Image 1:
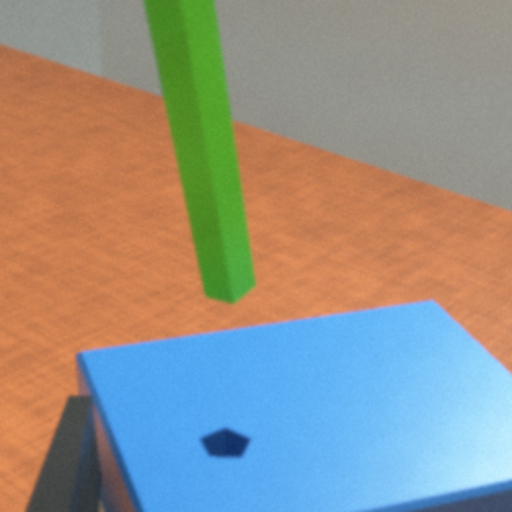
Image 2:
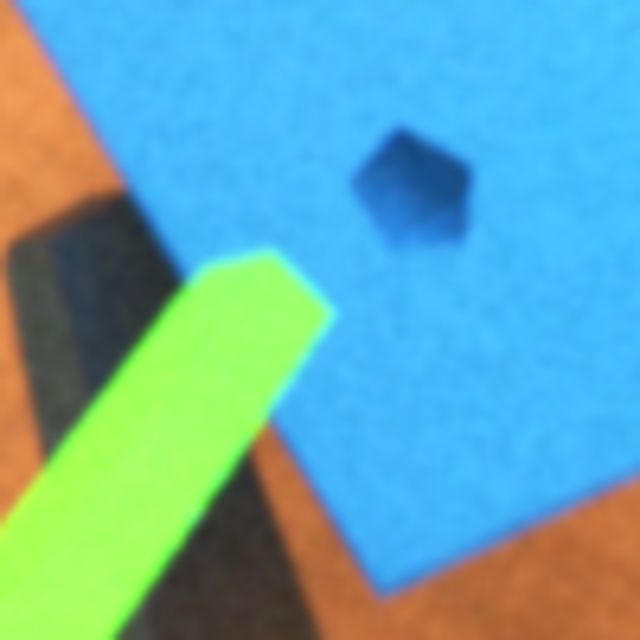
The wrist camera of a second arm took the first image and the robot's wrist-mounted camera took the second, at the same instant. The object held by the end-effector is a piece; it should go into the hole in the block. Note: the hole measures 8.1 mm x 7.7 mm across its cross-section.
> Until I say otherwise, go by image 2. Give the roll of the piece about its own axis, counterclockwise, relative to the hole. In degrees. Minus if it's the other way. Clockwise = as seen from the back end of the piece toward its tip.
-28

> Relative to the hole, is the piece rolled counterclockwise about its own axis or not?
No

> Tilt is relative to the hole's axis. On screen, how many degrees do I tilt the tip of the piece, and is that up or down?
17°, down

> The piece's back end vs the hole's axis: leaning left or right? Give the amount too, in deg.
Left, 6 deg

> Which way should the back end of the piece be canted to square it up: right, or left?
It should be canted right.

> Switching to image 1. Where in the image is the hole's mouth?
[225, 443]

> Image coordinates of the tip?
[229, 286]

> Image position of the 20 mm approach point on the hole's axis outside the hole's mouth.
[228, 329]

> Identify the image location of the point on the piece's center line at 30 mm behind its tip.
[194, 89]

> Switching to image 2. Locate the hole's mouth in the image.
[415, 193]

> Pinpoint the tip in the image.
[266, 307]

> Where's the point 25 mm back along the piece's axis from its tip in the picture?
[63, 586]

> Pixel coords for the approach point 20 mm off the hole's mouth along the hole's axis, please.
[309, 277]

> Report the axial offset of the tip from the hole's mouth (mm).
26.8 mm

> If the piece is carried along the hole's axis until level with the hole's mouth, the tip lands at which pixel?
[413, 191]

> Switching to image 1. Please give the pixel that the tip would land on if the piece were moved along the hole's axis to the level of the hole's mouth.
[225, 442]
